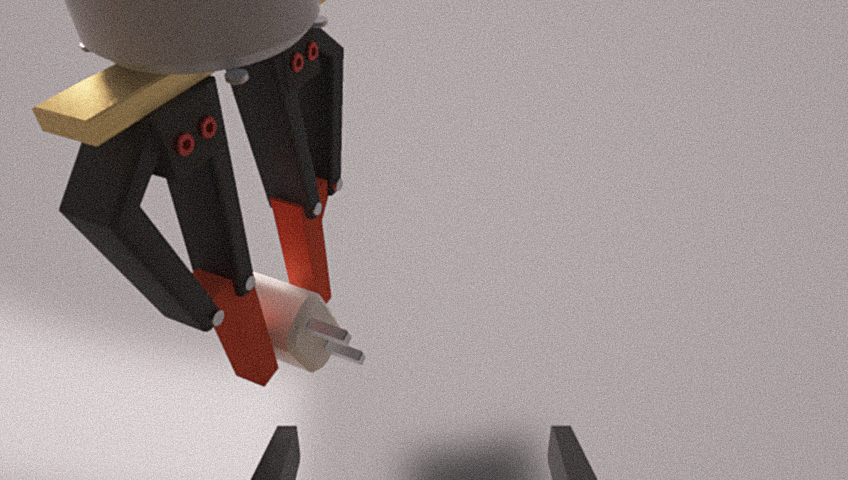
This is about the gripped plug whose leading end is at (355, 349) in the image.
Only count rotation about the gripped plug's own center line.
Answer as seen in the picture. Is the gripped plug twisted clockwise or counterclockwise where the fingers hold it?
counterclockwise
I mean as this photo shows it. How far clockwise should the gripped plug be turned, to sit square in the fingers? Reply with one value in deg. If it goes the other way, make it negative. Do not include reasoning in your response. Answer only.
20
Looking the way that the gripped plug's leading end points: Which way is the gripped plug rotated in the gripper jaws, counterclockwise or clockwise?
clockwise
